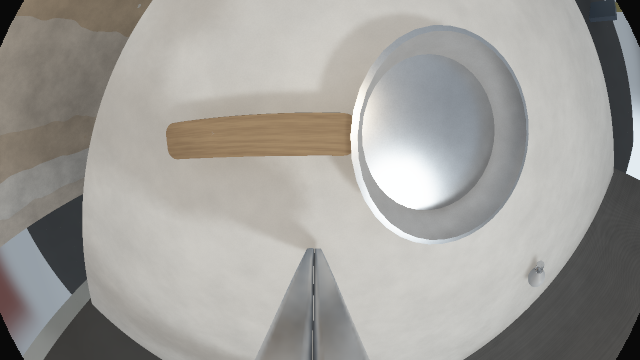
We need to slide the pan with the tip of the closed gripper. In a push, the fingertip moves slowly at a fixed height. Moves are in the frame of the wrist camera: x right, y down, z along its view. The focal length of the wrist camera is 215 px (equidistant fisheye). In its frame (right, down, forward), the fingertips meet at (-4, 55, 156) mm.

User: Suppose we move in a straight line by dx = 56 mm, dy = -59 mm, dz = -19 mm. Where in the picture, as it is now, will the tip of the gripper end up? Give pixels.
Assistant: (396, 174)

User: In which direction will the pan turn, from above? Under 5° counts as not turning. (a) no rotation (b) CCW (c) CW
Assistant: a

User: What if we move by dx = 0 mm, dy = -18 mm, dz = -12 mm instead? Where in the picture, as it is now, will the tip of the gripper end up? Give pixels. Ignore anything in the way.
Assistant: (313, 233)
